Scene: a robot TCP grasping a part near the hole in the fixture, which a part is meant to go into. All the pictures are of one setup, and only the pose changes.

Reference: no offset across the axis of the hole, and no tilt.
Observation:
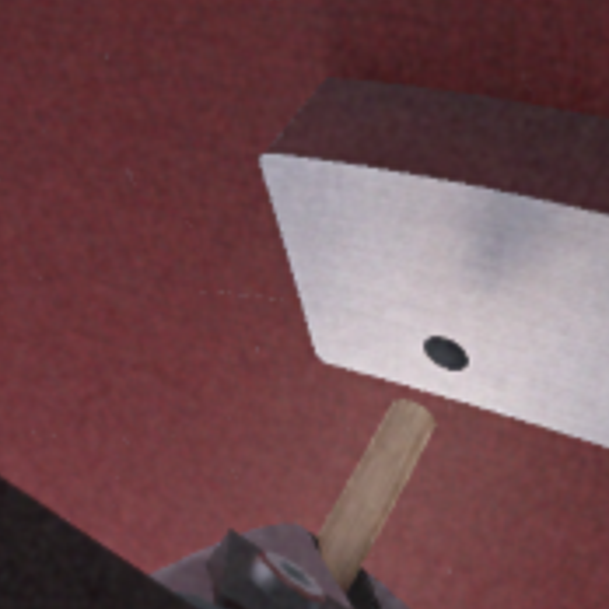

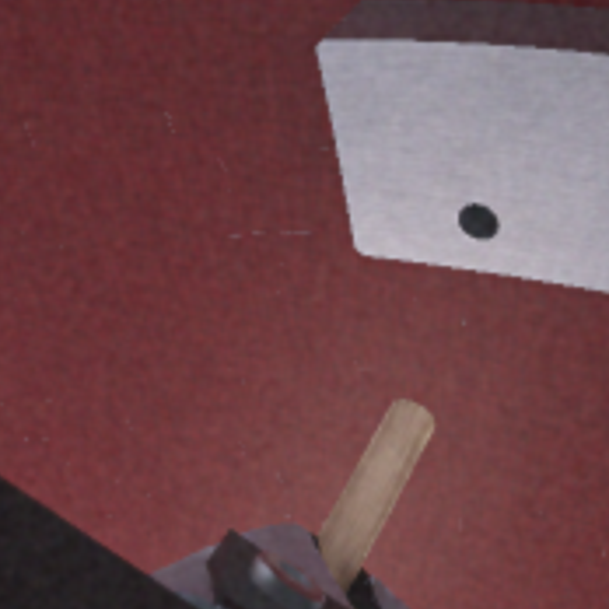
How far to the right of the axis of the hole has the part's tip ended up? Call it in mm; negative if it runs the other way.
5
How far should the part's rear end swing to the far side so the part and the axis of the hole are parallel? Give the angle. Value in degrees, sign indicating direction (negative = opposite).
-8
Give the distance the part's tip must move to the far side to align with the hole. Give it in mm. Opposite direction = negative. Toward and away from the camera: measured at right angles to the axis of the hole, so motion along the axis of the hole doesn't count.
-6
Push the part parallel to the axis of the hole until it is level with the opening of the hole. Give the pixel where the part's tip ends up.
(487, 247)
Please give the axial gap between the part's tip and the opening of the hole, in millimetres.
62

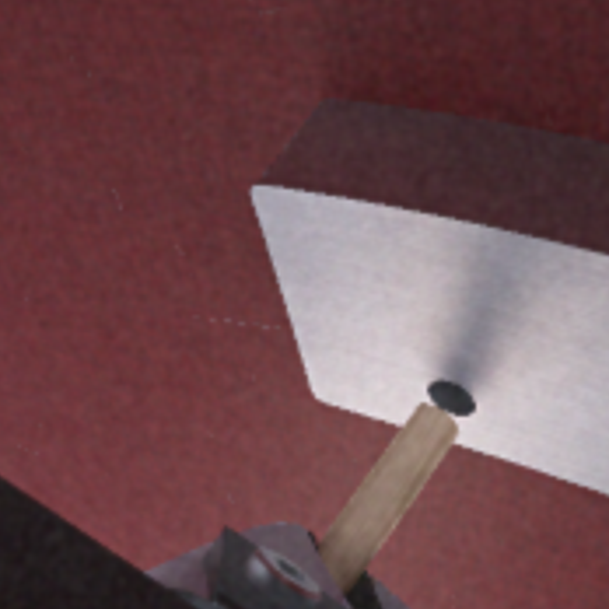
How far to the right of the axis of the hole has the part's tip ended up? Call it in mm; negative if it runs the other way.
0
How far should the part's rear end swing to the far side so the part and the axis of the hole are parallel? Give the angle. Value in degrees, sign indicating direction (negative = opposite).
-8
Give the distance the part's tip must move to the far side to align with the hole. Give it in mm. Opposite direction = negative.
-1
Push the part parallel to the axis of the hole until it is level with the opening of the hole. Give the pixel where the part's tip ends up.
(447, 401)
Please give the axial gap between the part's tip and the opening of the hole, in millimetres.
5

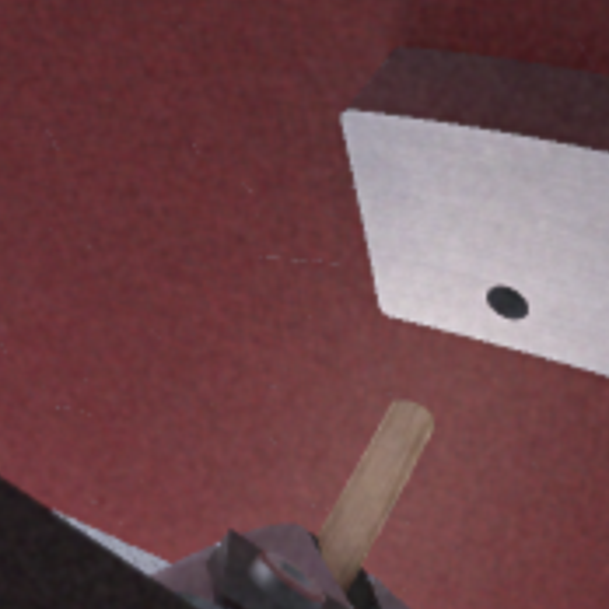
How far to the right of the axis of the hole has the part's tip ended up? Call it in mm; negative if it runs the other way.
-7
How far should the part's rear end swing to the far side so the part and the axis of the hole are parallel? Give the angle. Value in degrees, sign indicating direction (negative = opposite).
0
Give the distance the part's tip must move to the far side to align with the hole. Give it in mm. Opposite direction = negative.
2
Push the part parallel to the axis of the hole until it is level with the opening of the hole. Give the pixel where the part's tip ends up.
(481, 284)
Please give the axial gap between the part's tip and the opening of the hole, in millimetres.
42

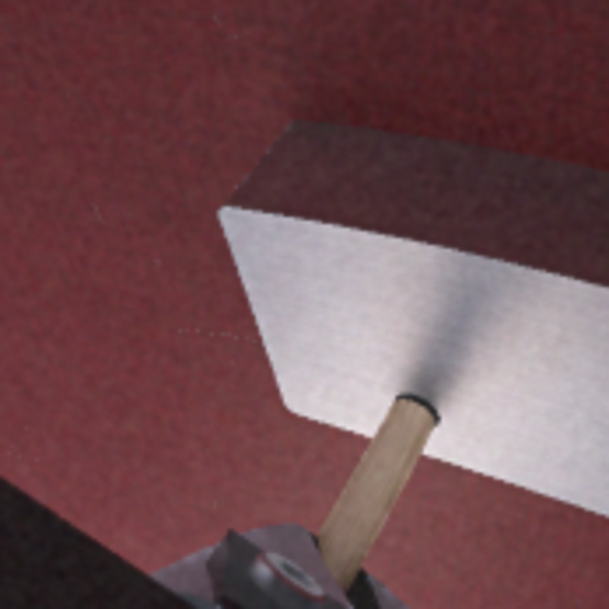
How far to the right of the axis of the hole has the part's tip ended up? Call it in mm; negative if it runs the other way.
0
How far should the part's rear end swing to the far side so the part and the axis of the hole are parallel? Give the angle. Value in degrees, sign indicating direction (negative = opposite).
0
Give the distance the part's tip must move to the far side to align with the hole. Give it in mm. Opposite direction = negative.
0
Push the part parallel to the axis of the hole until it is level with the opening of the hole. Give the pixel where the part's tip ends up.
(415, 410)
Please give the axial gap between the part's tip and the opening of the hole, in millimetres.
2

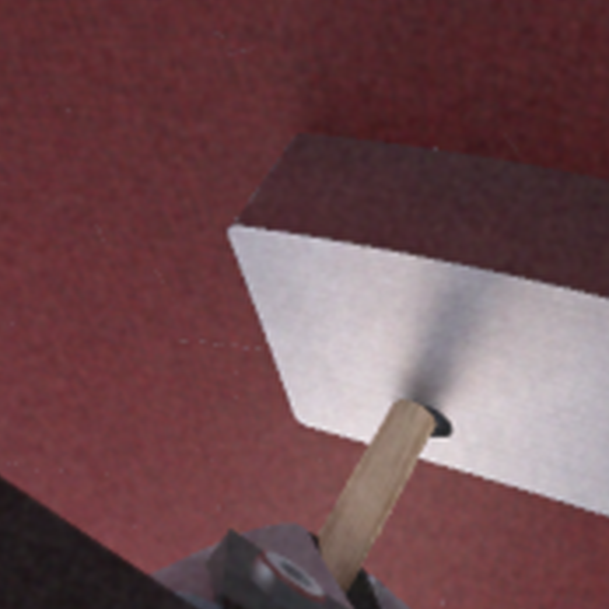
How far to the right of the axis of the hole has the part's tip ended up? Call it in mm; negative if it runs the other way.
-4
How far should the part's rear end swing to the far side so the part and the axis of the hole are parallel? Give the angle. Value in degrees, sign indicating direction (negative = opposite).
1
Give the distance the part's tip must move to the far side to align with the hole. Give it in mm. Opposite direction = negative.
1
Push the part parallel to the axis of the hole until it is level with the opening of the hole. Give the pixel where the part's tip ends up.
(415, 411)
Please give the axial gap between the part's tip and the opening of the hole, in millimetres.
1

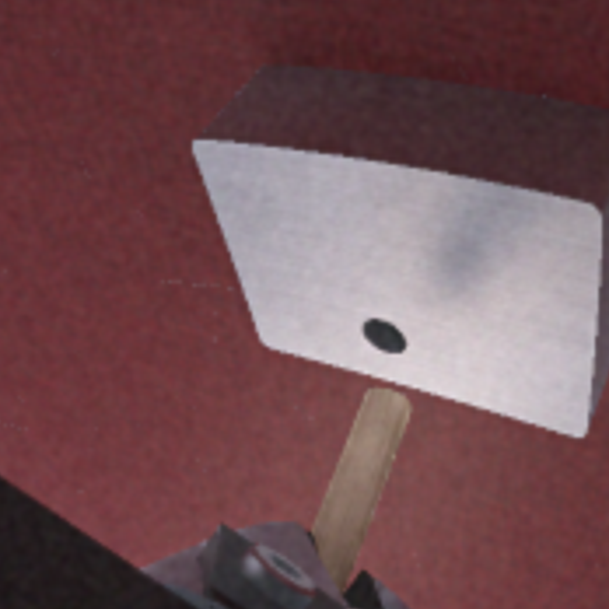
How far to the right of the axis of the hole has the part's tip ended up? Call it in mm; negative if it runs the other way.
8
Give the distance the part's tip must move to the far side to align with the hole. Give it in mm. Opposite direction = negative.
1
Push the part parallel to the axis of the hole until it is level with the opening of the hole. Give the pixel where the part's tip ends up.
(417, 351)
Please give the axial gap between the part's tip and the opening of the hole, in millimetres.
15

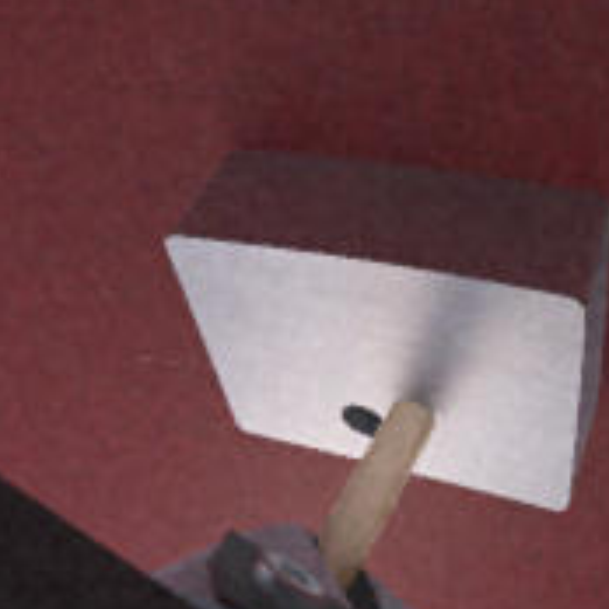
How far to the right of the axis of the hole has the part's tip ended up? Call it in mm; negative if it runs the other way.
9
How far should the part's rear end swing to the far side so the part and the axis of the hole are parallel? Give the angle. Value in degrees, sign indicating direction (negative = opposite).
-2
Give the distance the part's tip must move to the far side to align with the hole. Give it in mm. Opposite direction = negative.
11
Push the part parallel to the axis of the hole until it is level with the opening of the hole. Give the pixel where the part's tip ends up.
(413, 414)
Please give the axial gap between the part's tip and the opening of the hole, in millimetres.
1
